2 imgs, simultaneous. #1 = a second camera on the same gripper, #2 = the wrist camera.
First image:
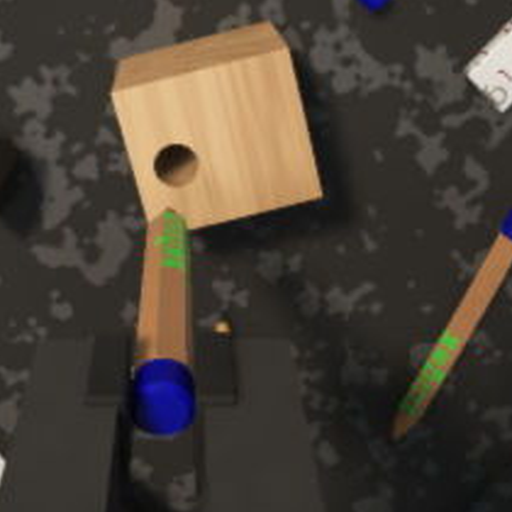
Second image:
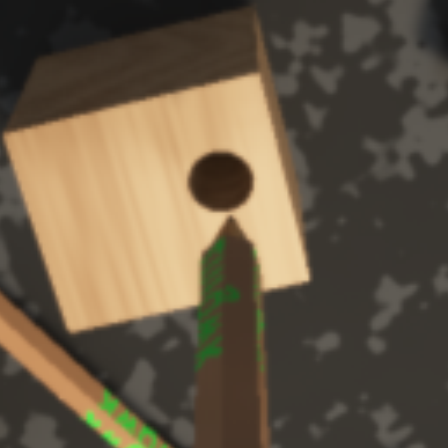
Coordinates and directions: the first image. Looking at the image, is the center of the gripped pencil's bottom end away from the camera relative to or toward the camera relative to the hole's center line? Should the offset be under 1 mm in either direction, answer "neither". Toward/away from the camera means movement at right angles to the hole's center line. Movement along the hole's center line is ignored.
away
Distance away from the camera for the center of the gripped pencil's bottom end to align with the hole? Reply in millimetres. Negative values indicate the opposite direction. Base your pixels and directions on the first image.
-3.5
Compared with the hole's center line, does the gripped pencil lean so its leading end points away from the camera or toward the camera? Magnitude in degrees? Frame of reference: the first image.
away, 2°
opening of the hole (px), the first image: [176, 165]
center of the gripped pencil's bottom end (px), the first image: [169, 209]
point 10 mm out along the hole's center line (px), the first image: [176, 177]
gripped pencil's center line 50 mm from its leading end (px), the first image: [166, 291]
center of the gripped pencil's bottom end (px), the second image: [230, 217]
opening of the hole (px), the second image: [220, 181]
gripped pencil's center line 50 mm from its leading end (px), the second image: [231, 389]
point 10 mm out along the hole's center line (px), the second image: [220, 204]
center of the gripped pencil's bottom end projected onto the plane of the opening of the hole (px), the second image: [230, 163]
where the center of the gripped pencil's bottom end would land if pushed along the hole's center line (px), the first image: [169, 178]
